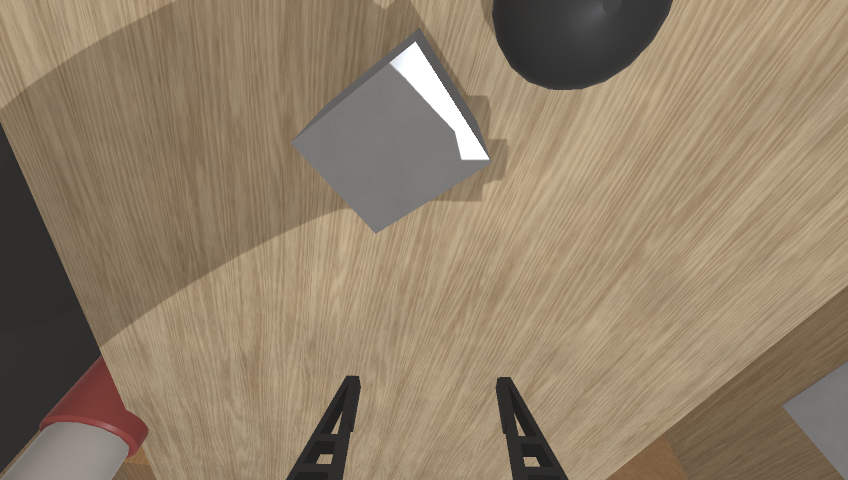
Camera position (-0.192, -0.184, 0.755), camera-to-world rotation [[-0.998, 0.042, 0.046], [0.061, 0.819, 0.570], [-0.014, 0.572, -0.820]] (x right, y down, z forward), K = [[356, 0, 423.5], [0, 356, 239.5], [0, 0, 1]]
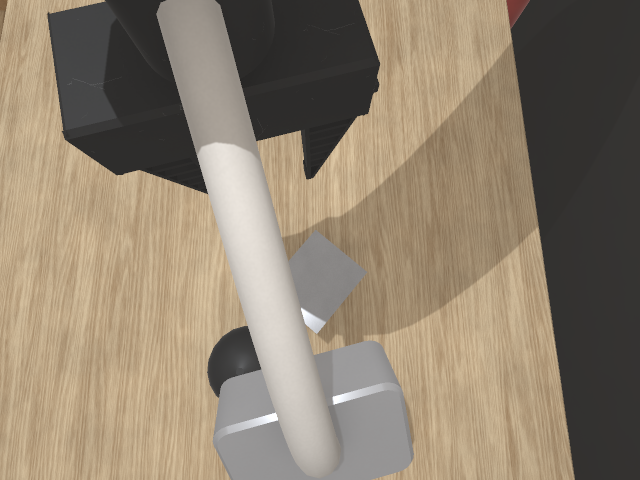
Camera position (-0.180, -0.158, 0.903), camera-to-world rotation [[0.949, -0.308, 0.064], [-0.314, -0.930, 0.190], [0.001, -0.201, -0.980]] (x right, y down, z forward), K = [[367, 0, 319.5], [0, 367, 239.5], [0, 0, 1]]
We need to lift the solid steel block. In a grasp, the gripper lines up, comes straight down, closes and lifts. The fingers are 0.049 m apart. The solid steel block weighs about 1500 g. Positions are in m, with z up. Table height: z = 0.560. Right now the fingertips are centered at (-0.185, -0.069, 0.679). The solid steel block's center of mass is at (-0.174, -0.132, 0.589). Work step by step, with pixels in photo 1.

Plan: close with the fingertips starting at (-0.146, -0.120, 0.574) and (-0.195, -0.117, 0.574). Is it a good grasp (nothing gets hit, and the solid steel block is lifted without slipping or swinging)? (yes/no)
Open fingertips: (348, 147) and (442, 147)
Their height above the table: 0.014 m
Way in: a finger hits the solid steel block at (446, 189).
Answer: no
